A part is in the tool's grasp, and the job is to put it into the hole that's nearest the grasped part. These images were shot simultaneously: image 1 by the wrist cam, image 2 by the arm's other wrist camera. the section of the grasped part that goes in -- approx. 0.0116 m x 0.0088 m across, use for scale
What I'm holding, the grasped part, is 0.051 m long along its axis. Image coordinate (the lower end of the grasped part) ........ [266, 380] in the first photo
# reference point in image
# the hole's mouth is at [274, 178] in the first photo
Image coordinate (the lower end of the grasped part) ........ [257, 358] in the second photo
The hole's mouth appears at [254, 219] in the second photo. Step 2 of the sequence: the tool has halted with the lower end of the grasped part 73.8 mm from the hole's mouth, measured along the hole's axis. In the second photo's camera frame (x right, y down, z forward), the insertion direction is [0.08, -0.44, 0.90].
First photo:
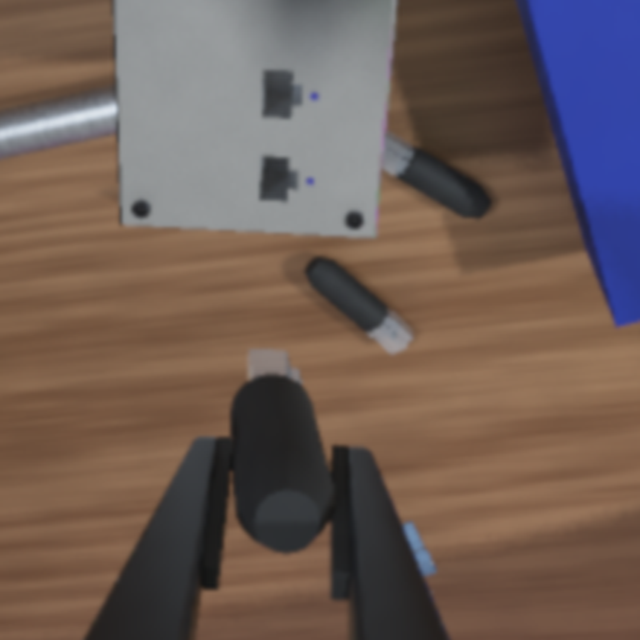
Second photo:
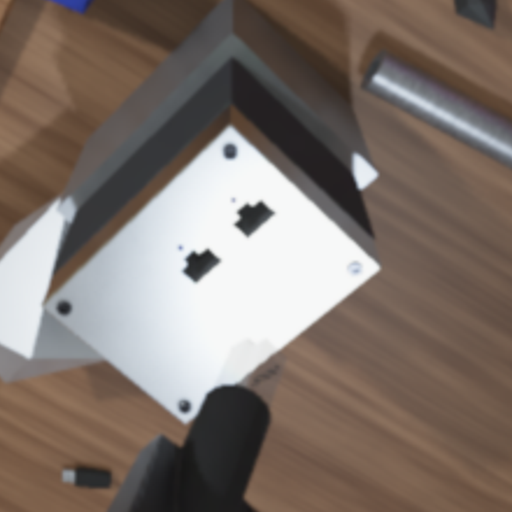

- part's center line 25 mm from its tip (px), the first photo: [275, 439]
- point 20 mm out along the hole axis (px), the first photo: [270, 221]
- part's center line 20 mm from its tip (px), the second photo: [230, 426]
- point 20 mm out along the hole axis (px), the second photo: [255, 251]
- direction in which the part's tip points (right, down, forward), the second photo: [0.35, -0.55, 0.76]
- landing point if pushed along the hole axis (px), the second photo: [252, 211]
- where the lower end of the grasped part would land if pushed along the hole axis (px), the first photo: [282, 184]

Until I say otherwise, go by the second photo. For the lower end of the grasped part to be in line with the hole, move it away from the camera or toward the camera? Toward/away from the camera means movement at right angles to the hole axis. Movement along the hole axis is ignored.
away

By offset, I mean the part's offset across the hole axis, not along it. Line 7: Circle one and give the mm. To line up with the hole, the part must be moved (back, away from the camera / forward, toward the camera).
Back, away from the camera, 2.2 mm

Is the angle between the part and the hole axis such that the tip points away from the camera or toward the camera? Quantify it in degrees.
8 degrees toward

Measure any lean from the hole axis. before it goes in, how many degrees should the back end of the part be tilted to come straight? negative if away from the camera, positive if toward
+8°

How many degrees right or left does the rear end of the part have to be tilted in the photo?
17° right.

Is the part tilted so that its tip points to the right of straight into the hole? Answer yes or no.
yes

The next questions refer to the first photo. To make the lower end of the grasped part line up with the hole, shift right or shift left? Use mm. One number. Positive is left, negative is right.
2.0

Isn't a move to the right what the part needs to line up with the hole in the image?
No
